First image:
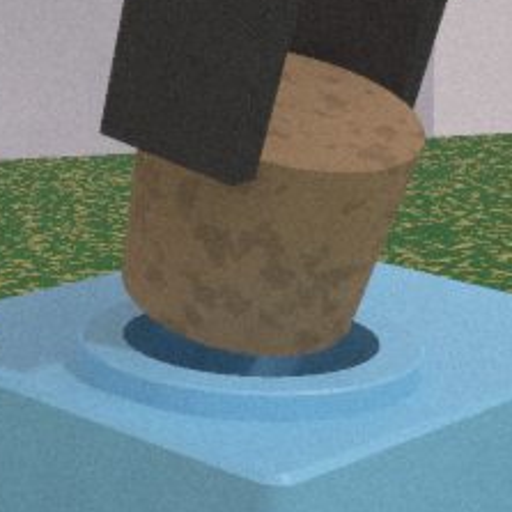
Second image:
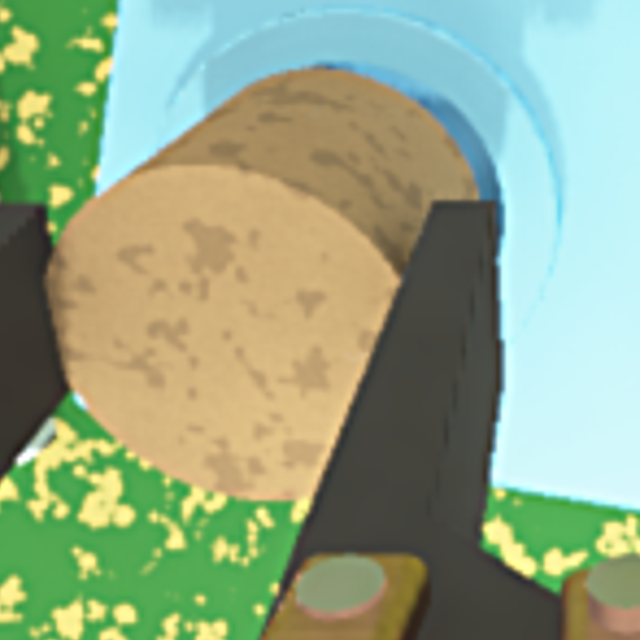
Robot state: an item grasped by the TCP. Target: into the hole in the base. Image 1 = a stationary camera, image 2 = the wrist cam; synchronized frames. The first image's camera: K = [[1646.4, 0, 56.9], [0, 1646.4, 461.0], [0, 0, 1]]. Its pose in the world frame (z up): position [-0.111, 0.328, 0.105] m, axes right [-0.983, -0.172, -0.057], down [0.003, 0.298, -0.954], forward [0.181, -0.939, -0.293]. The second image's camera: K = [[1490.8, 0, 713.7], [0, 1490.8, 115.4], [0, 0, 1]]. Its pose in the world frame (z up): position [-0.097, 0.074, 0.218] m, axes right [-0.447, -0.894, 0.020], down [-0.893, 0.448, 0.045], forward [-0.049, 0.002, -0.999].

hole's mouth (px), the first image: (250, 336)
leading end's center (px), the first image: (237, 291)
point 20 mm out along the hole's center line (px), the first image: (259, 185)
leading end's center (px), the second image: (337, 204)
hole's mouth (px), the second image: (349, 216)
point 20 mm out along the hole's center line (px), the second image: (299, 261)
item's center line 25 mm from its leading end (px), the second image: (241, 332)
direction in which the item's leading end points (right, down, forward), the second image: [0.12, -0.40, 0.91]
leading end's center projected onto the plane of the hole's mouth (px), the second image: (350, 193)
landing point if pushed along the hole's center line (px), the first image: (234, 332)
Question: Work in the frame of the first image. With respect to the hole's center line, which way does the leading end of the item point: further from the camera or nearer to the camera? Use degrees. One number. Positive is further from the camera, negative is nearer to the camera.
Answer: 13.6
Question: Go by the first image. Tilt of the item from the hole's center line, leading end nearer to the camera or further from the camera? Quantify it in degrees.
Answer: further, 13.6 degrees
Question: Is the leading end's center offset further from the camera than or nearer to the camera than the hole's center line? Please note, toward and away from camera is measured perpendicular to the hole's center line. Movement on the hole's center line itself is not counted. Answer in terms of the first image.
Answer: further
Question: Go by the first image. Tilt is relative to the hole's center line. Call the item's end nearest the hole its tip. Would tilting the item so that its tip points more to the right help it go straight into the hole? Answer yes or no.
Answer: yes
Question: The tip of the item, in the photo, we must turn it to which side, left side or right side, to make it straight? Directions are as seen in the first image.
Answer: right
